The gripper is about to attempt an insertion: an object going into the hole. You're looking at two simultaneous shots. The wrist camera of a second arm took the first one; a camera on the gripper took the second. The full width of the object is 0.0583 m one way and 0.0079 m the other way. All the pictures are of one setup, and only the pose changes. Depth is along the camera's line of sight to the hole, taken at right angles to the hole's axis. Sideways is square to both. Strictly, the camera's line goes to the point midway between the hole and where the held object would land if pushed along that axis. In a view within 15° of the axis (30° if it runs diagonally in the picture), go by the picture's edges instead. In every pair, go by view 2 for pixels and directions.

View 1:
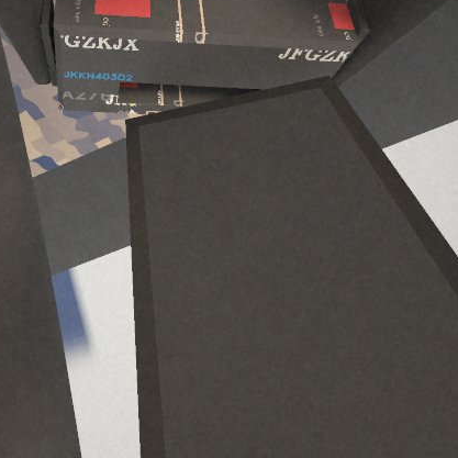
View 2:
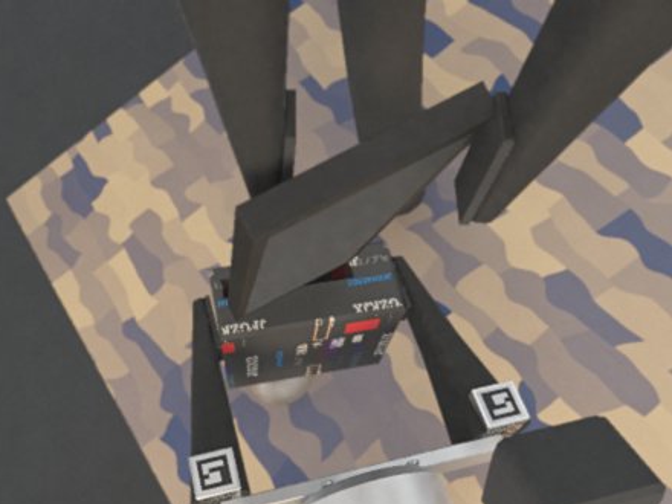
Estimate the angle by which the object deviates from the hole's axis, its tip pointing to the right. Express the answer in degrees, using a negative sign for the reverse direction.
-6
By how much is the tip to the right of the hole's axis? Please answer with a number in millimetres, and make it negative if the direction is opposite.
1.6
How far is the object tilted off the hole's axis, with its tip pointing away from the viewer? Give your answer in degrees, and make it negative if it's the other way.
18

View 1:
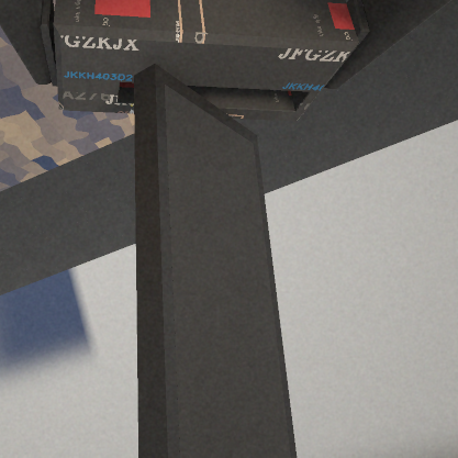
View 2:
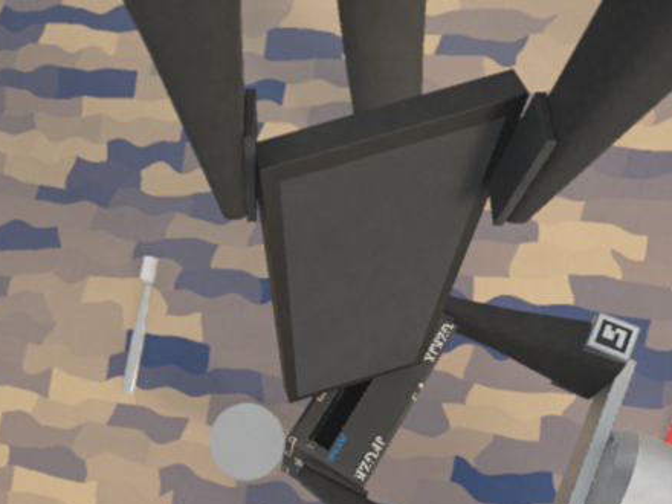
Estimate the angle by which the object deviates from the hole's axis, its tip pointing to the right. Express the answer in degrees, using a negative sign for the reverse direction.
5
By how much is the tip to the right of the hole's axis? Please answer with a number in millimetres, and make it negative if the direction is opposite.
-2.4
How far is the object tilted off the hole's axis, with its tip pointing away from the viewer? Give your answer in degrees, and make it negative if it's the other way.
0

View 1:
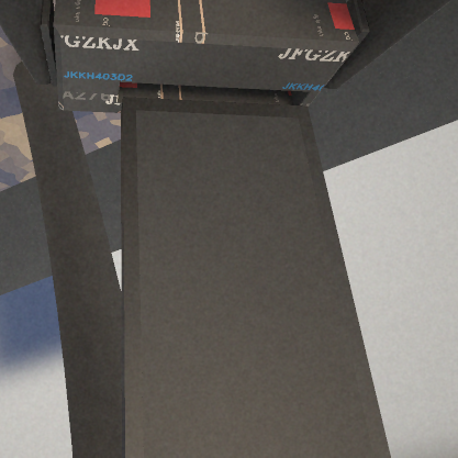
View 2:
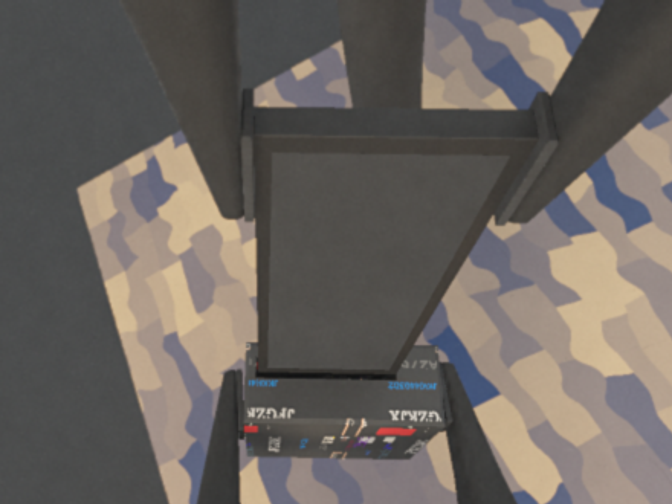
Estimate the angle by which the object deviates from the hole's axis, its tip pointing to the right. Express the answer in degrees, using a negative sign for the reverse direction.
0
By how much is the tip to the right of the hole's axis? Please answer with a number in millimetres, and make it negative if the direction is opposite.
0.0
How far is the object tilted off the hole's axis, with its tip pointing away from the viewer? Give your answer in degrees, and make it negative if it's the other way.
0

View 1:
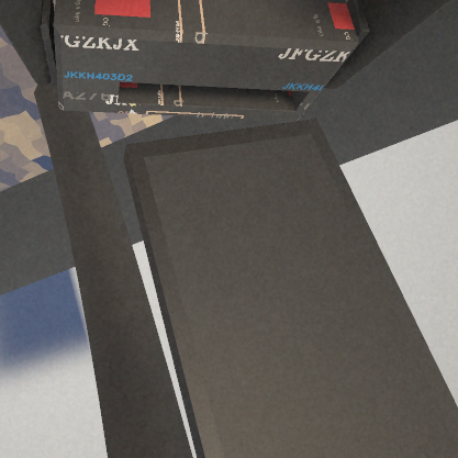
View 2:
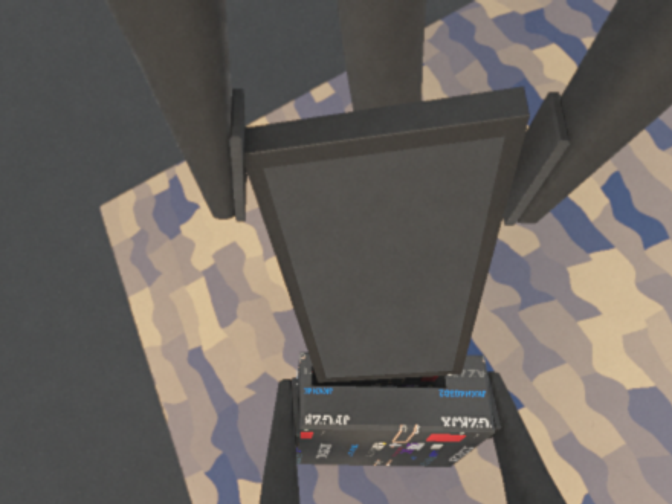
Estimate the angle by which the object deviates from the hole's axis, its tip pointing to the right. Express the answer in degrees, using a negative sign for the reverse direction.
10
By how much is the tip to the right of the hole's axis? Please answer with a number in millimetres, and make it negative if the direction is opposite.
2.3

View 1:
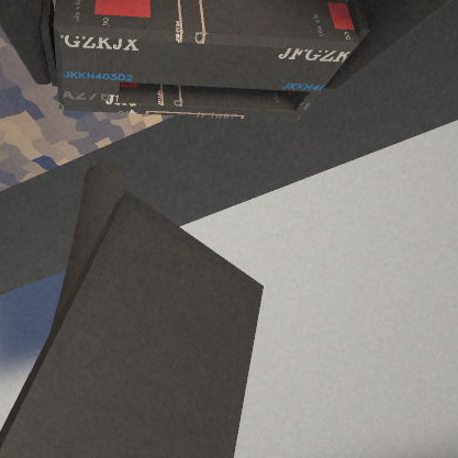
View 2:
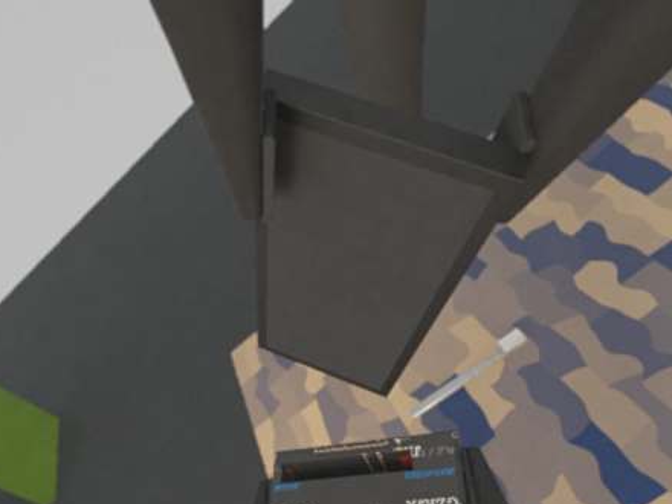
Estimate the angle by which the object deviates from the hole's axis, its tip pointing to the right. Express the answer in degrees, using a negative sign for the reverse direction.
-14
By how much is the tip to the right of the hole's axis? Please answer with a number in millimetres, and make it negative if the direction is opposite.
15.0
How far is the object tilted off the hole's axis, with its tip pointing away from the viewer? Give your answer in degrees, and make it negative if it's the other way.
23

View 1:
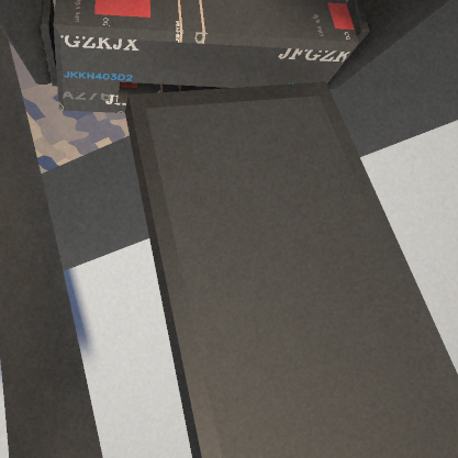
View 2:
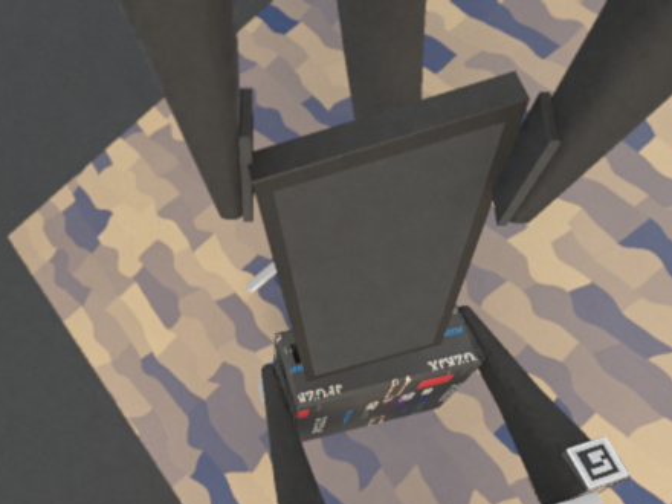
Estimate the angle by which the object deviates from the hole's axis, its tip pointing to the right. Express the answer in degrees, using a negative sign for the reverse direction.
7
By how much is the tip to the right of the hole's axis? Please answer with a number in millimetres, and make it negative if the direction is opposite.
7.8
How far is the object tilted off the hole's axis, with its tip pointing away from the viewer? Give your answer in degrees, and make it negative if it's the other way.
5
